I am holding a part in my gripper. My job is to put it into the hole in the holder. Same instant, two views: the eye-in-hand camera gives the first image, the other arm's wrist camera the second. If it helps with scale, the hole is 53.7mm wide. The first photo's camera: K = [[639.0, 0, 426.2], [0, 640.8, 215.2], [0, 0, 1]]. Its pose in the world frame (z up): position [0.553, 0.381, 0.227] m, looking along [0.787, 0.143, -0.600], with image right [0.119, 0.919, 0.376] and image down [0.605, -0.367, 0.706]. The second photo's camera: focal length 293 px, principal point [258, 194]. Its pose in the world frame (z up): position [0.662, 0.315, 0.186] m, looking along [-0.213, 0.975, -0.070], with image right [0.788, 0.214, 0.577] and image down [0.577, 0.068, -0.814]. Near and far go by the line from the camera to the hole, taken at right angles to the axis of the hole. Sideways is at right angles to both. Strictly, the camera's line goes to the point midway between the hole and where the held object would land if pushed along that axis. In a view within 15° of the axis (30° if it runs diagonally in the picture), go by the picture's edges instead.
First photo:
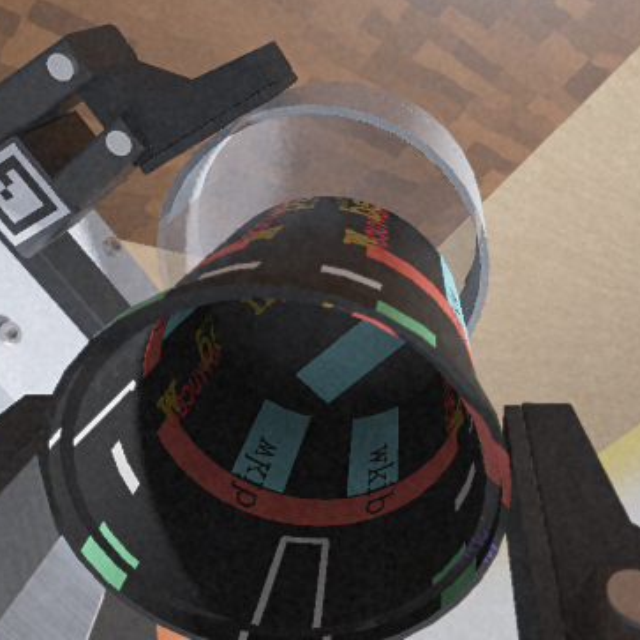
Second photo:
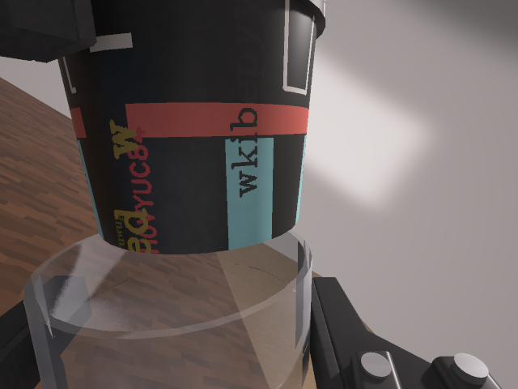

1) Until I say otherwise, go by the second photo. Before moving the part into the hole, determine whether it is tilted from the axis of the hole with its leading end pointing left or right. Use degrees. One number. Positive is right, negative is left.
-0.2
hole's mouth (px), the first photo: [322, 270]
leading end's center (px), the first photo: [333, 316]
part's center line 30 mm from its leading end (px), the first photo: [292, 443]
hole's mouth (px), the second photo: [183, 250]
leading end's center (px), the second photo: [204, 215]
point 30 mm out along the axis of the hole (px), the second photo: [172, 111]
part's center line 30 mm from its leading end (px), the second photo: [195, 68]
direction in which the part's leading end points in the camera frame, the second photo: [0.02, 0.98, 0.22]
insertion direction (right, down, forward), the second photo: [0.02, 0.98, 0.22]
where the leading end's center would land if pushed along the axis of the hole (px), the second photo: [206, 249]
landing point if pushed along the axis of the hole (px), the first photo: [340, 293]
